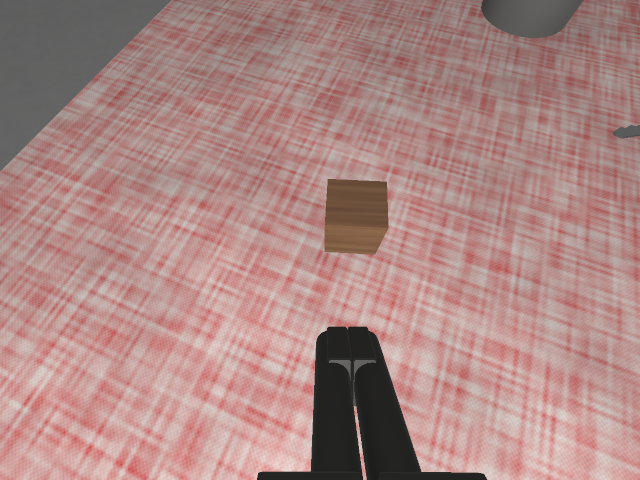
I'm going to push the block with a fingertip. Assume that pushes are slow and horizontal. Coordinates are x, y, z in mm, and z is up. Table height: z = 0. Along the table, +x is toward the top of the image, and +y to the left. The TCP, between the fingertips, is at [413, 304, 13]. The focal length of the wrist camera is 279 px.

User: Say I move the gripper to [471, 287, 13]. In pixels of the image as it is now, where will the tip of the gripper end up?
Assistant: [376, 226]

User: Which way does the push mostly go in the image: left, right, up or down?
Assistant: up

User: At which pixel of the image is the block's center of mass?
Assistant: [353, 219]

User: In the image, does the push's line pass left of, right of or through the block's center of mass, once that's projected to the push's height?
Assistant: Right of it

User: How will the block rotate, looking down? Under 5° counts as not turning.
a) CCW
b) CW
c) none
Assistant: a
